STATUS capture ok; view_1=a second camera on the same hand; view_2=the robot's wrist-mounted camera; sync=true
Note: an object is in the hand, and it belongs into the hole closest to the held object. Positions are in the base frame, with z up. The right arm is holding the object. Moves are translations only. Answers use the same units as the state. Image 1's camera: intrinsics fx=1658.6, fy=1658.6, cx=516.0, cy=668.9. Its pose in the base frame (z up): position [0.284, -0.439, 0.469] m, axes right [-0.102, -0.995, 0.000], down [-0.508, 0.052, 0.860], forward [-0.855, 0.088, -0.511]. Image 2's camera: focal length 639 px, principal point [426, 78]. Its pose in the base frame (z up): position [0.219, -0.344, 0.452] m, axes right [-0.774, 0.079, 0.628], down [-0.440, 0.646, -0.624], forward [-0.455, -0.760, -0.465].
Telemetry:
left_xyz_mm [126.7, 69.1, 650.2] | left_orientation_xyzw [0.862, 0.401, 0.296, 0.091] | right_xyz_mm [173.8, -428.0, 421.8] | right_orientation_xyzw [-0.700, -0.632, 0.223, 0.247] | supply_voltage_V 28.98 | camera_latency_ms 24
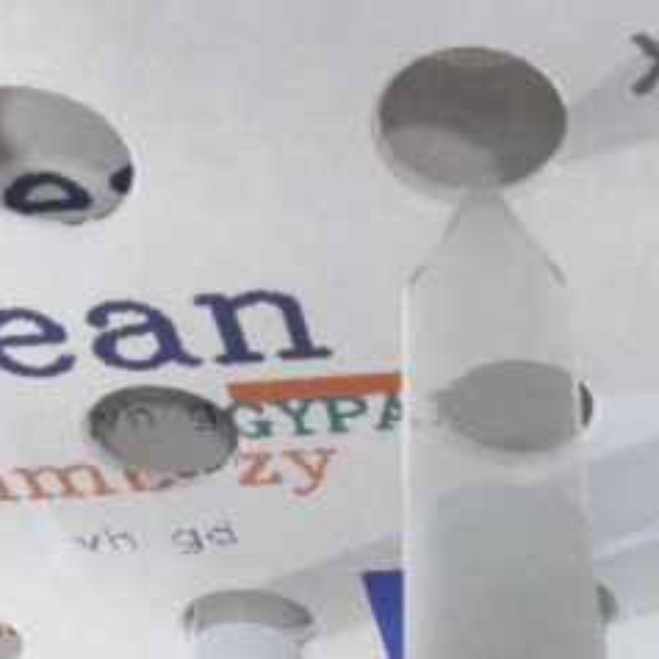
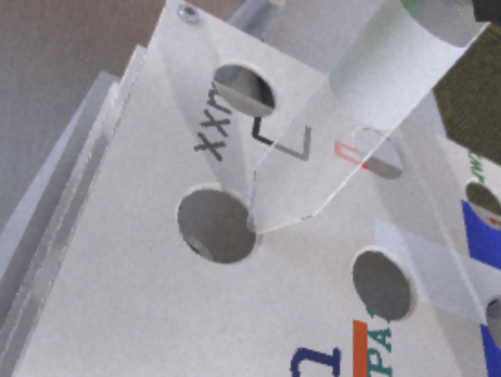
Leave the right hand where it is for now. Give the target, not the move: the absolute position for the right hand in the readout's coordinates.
[173.8, -428.0, 421.8]

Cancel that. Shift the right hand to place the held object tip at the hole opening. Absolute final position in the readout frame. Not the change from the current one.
[180.2, -427.9, 419.4]
